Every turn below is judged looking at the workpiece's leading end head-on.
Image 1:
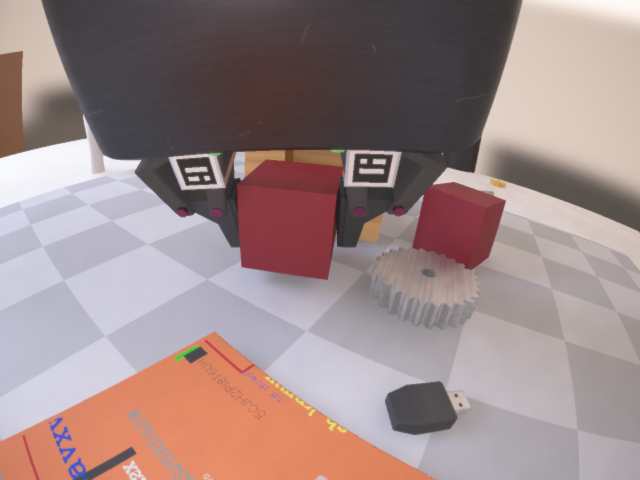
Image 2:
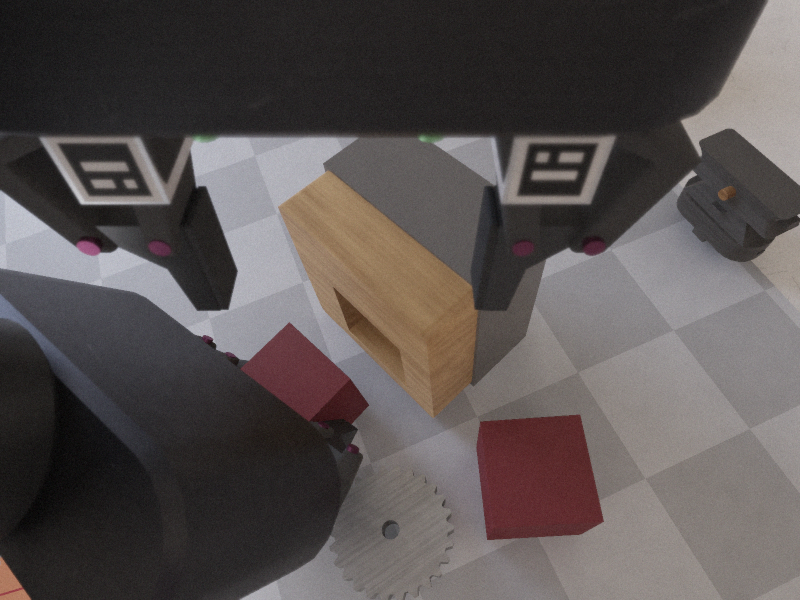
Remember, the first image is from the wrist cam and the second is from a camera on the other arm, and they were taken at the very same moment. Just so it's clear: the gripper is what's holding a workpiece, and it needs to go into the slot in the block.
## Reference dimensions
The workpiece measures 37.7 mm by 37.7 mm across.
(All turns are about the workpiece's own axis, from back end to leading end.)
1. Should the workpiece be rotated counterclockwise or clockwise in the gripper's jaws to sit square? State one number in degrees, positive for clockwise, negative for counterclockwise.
4
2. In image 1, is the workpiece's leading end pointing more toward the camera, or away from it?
away
